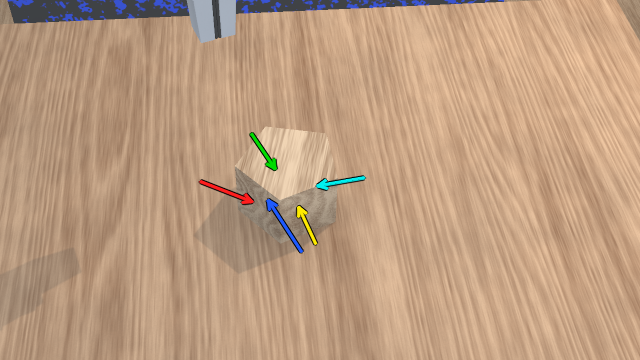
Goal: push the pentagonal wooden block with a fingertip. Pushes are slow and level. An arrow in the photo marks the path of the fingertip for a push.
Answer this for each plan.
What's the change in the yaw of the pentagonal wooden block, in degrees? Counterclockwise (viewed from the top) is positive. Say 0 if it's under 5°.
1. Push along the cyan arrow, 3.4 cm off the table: -21
